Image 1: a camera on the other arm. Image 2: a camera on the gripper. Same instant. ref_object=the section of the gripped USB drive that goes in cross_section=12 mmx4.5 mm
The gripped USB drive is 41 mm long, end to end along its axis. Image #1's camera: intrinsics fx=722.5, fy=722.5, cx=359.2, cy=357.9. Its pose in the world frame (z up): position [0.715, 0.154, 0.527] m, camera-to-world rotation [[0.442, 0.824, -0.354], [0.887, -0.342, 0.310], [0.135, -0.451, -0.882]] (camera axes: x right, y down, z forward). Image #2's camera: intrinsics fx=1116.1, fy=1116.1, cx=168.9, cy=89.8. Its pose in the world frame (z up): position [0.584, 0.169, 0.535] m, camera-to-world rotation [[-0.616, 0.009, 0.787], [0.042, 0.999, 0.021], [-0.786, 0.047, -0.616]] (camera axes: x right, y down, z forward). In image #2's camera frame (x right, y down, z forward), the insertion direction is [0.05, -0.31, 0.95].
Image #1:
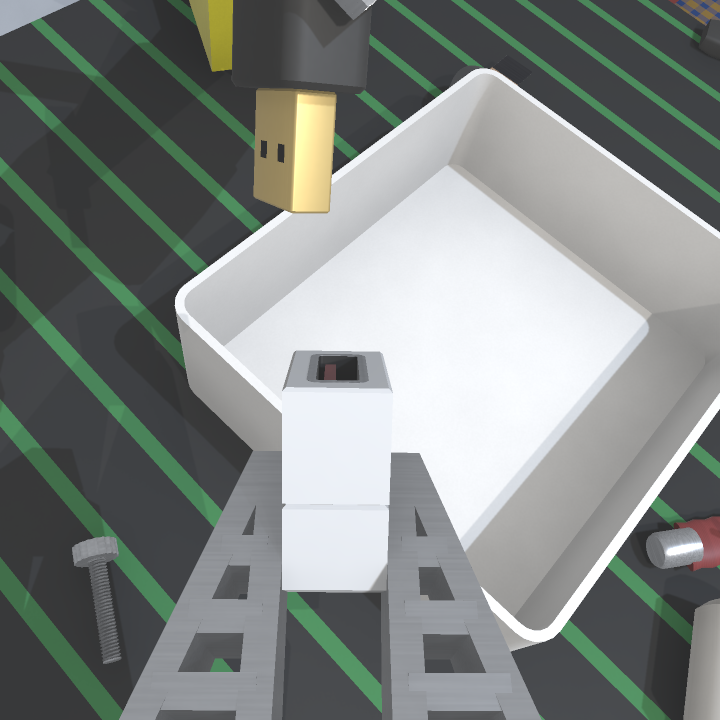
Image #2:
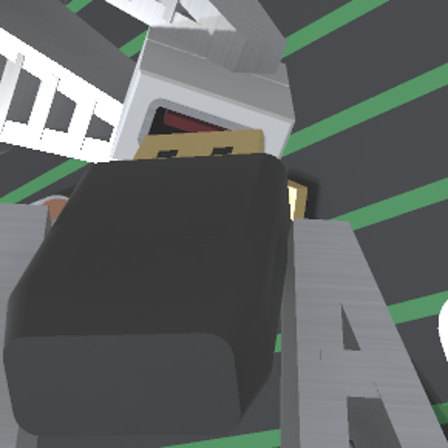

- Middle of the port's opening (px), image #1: [337, 367]
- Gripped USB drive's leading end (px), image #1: [289, 205]
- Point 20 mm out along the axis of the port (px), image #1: [340, 193]
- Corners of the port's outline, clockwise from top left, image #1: [318, 355], [357, 356], [359, 381], [315, 380]
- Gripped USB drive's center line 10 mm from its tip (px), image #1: [293, 110]
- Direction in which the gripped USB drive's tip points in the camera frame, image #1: [-0.07, 0.94, 0.32]
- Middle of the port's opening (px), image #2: [201, 140]
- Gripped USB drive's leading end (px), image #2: [205, 152]
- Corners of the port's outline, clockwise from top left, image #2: [157, 105], [257, 138], [243, 174], [145, 142]
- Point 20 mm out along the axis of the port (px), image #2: [197, 210]
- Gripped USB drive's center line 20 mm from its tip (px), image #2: [173, 240]
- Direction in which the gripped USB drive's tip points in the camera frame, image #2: [0.16, -0.32, 0.93]
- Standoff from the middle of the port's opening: 18.6 mm
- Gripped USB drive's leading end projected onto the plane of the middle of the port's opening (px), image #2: [208, 94]
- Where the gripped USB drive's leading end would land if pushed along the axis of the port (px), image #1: [289, 368]
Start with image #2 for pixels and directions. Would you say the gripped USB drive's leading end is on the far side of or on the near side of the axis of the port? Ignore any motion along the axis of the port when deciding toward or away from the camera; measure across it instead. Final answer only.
Near side
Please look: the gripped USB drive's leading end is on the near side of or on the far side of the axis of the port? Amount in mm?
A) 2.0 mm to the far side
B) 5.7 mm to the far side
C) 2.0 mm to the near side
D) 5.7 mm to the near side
D
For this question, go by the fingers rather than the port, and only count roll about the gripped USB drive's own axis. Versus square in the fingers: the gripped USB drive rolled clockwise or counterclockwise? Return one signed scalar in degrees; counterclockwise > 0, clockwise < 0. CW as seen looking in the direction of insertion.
+10
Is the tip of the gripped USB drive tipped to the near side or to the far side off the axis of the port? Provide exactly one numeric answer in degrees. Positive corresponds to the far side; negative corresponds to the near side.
-1
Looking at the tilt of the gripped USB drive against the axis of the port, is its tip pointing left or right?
Right
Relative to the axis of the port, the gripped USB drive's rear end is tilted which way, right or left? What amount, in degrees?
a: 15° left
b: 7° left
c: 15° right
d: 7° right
b
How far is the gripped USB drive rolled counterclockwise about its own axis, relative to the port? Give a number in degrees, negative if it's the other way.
+25
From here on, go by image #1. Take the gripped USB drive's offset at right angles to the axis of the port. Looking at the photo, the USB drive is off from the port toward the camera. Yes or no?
Yes
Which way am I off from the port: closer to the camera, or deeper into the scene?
Closer to the camera.
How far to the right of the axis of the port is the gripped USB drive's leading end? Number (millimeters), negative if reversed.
-5.7
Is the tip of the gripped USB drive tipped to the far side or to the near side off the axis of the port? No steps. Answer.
Far side
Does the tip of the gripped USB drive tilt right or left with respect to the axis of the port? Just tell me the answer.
Left
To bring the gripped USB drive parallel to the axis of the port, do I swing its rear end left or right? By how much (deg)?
3° left
